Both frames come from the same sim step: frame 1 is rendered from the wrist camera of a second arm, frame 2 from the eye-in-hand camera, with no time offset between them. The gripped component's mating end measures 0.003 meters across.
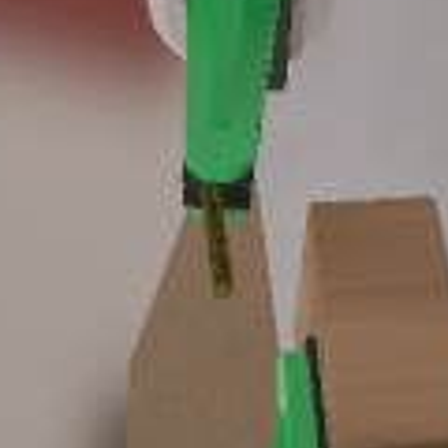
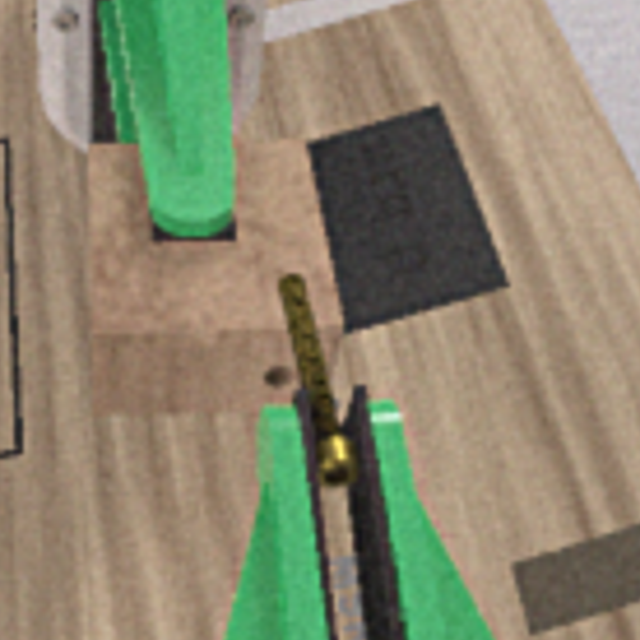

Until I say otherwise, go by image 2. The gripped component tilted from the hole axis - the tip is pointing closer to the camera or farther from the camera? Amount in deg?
Farther, 3.0°
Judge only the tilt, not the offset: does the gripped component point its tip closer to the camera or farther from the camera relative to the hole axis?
Farther
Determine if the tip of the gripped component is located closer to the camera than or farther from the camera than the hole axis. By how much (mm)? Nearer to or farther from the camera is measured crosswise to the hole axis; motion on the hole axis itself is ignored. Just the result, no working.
Closer, 16.8 mm
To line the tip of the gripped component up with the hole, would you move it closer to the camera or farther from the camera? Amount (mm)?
Farther, 16.8 mm
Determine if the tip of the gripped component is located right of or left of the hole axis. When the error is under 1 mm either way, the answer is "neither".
Right
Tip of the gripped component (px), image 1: [224, 293]
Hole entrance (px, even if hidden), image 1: [349, 290]
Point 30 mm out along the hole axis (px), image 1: [324, 129]
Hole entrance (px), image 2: [279, 376]
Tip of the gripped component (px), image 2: [290, 281]
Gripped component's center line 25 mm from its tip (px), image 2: [335, 467]
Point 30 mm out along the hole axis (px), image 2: [311, 603]
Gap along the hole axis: 0.2 mm
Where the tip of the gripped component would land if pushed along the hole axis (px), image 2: [290, 280]
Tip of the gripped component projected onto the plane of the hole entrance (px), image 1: [224, 294]
